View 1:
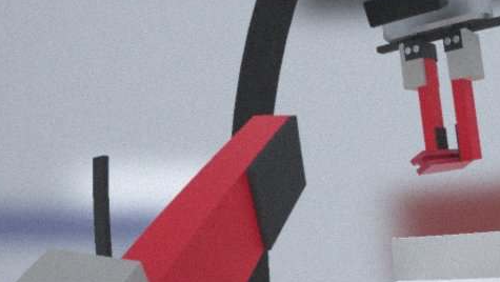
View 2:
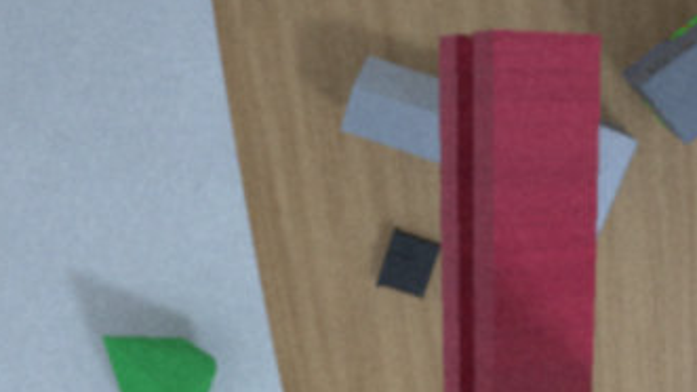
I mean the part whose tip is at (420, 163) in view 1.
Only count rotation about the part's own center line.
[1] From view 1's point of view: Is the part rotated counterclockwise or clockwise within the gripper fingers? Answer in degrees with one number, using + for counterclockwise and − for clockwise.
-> +28
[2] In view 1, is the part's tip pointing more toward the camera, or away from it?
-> Toward
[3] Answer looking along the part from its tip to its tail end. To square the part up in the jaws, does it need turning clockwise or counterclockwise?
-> Clockwise
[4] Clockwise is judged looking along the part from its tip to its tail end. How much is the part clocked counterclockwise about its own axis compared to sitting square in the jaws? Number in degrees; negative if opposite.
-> +28
